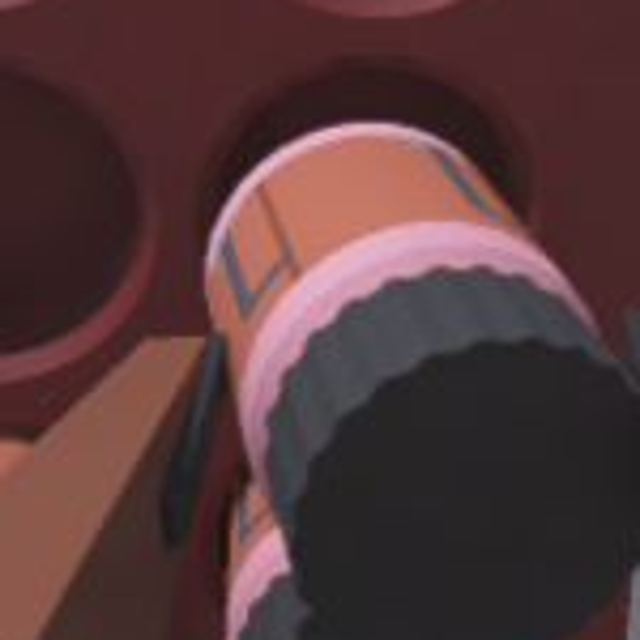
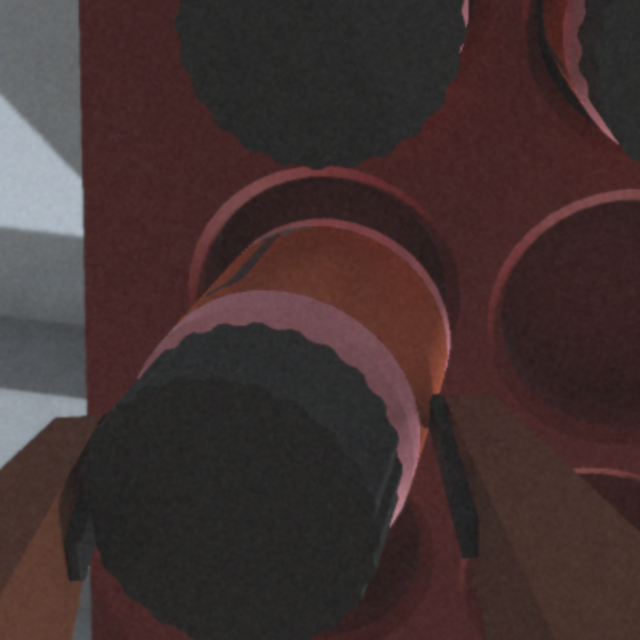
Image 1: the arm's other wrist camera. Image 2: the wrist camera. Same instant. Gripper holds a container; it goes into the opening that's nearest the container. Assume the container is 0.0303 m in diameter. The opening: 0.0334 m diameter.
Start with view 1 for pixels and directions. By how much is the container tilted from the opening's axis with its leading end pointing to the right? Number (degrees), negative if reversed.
-9
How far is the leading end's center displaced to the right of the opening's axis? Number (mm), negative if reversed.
-2.3
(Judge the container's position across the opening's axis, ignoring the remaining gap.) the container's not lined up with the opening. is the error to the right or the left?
to the left
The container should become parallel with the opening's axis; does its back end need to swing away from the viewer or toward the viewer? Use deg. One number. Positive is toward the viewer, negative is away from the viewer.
1
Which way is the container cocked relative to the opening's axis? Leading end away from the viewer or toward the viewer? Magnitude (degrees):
Toward, 1°
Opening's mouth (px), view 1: (370, 219)
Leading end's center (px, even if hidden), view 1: (355, 258)
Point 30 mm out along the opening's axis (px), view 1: (395, 356)
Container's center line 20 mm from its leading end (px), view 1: (403, 352)
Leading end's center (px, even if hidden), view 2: (334, 326)
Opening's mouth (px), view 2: (323, 297)
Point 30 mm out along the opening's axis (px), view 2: (300, 400)
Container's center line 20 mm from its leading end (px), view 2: (294, 396)
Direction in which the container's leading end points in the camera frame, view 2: [0.24, -0.31, 0.92]
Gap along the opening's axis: 9.5 mm
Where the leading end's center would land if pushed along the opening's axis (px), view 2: (339, 298)
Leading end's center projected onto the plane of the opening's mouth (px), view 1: (349, 220)
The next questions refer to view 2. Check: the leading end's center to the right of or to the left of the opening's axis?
Right
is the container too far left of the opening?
no
